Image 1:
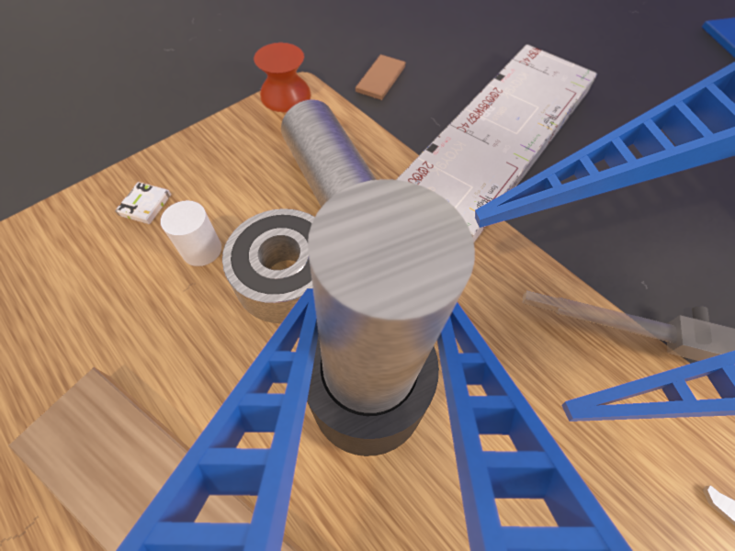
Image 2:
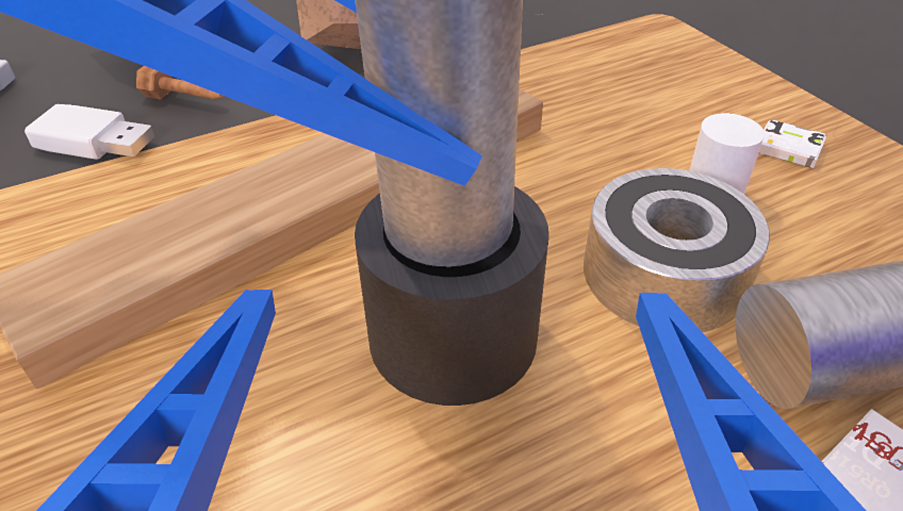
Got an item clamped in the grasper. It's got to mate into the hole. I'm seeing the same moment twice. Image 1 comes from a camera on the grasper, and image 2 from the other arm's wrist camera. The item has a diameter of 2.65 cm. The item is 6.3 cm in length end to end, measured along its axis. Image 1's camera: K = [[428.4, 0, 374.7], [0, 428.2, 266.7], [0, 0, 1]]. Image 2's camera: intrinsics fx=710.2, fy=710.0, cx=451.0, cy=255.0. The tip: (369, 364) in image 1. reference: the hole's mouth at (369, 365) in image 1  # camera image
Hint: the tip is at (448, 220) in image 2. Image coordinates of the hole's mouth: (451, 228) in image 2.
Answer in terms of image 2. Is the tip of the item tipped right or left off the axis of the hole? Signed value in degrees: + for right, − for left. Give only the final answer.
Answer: 1.0
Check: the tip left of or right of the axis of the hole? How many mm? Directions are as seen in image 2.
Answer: Left, 0.6 mm
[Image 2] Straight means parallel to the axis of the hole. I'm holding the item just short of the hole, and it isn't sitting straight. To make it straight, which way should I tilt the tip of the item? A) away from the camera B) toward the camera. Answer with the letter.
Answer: B
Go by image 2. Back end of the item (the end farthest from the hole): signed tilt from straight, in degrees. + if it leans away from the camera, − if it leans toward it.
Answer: -2.2°
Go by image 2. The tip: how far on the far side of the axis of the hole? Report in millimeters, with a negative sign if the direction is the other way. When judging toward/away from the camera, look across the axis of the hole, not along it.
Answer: 0.1
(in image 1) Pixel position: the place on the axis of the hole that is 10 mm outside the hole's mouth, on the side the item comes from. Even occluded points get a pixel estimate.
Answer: (370, 353)
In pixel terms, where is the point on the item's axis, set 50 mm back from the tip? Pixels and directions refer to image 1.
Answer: (385, 280)
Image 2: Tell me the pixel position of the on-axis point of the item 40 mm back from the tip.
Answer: (441, 42)
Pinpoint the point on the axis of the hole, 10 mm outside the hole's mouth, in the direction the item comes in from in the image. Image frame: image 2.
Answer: (451, 190)
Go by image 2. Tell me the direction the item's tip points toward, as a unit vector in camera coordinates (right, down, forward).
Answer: [0.03, 0.71, 0.71]
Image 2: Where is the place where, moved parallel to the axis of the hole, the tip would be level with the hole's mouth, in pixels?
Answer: (448, 228)
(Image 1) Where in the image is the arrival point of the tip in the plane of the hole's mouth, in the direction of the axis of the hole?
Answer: (369, 367)
